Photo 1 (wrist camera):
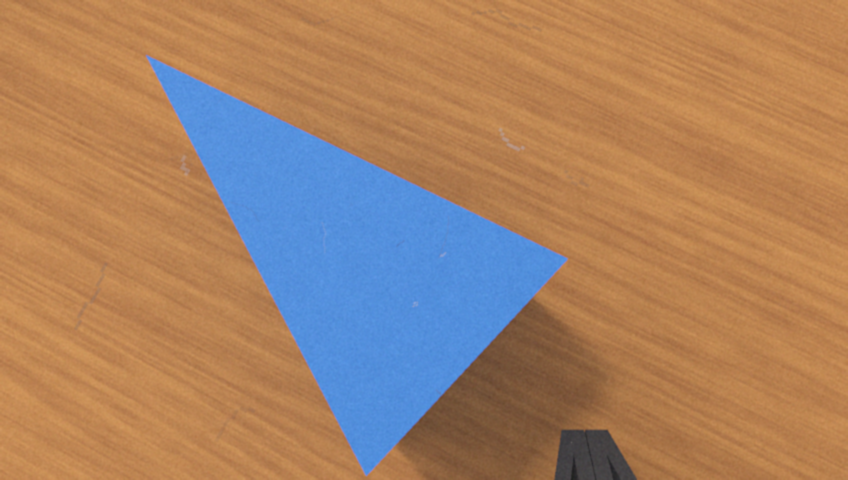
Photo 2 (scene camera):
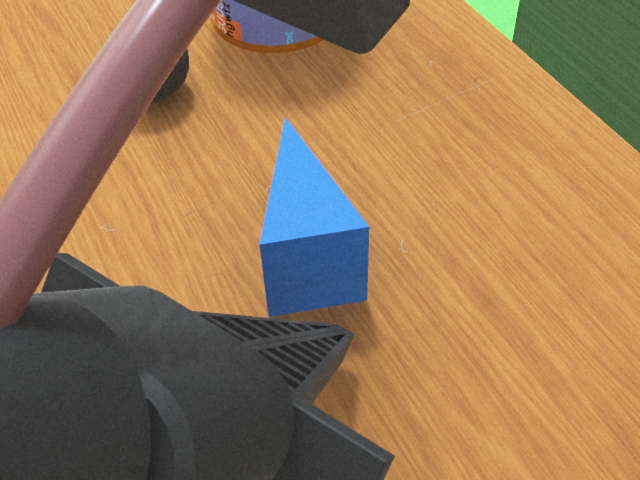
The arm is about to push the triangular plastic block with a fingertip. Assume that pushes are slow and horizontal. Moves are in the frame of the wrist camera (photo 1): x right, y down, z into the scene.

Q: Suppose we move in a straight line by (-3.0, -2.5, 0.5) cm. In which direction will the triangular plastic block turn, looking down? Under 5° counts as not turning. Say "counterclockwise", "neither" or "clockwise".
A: neither
